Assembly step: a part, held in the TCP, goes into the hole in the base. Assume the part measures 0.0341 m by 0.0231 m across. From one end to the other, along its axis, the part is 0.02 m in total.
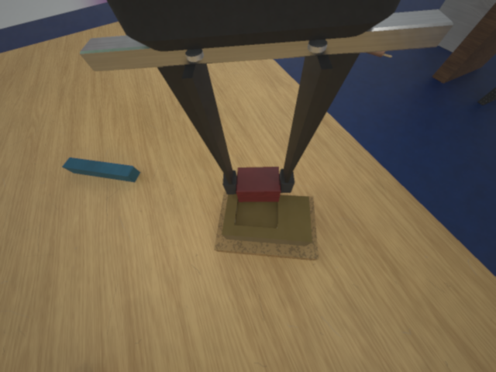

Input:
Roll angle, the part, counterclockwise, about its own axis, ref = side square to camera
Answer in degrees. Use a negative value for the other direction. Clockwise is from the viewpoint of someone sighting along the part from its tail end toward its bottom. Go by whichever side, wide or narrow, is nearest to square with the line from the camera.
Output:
-1
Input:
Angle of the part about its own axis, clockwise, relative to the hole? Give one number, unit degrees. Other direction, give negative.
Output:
-4
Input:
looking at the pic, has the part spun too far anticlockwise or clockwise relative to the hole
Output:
anticlockwise
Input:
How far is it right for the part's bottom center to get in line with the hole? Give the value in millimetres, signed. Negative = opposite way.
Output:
-2.6
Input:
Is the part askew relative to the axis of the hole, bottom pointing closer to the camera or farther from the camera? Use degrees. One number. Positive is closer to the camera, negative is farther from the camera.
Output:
+2
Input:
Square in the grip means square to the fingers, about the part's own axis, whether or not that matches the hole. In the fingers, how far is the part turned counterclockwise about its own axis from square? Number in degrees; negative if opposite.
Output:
-1
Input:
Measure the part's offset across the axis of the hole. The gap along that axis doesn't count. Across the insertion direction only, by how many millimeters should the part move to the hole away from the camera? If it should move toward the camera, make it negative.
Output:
-20.2 mm
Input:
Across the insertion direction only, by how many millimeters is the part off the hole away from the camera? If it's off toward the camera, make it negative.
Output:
+20.2 mm
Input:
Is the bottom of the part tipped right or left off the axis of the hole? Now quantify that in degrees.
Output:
0°
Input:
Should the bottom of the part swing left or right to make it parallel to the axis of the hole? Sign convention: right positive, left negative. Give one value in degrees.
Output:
0
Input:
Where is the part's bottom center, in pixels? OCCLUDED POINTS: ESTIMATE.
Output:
x=258, y=190
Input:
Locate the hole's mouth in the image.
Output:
x=256, y=212
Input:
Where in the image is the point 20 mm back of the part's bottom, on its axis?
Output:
x=258, y=178
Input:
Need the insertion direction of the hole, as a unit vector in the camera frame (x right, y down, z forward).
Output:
[0.07, 0.46, 0.89]
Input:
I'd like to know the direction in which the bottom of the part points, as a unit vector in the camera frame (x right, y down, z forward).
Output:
[0.07, 0.49, 0.87]
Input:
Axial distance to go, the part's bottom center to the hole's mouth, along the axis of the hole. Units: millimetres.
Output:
Hard to tell from this far: probably 0 to 9 mm. A closer look would settle it.
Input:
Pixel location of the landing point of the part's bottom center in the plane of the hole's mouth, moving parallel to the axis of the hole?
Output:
x=258, y=190
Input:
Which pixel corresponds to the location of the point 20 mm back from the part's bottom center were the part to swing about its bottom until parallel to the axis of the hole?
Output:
x=258, y=179
